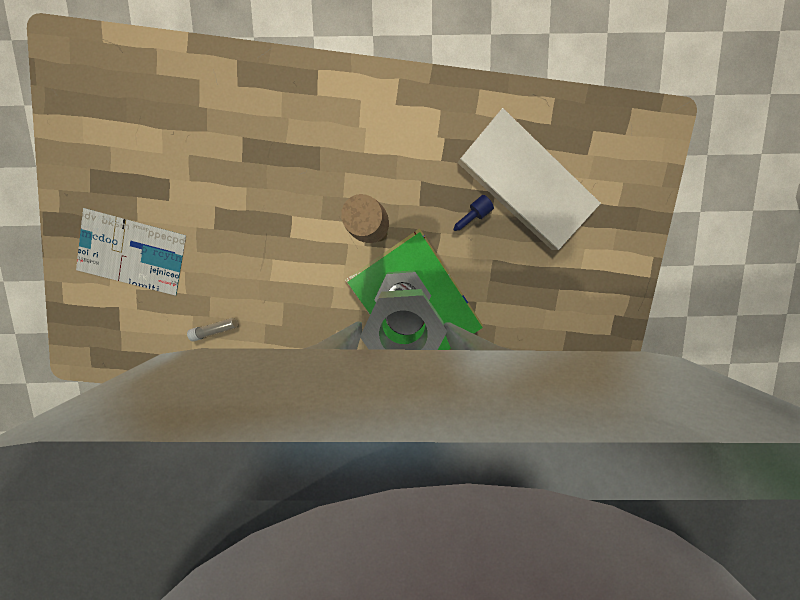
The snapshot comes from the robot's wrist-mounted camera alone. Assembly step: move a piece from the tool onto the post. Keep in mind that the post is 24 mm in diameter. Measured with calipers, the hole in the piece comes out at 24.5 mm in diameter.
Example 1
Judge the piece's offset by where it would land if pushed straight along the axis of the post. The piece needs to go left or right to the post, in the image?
Right
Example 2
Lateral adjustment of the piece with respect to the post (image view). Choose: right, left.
Right
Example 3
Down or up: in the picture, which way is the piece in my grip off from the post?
down
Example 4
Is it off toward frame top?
No
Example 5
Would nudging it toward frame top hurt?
No
